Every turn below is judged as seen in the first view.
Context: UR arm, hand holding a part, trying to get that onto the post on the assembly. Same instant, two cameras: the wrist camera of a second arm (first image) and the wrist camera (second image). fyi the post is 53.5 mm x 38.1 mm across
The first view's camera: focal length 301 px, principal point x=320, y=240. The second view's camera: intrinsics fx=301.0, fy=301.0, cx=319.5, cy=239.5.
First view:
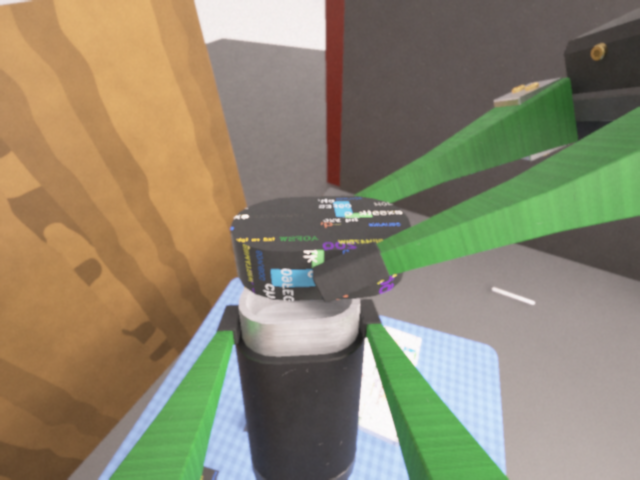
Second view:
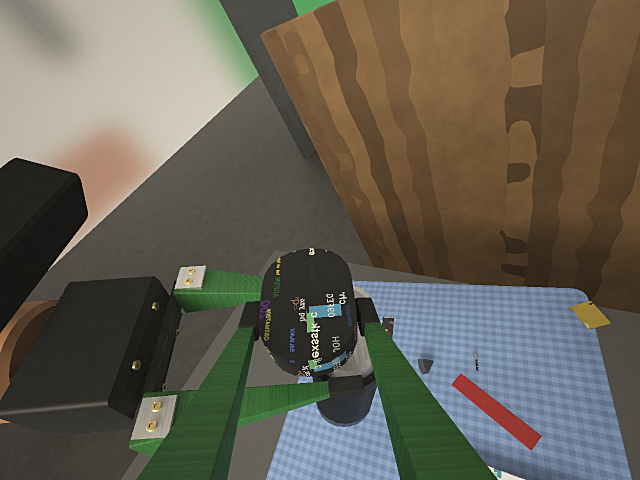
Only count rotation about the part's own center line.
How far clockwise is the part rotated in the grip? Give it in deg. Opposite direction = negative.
0
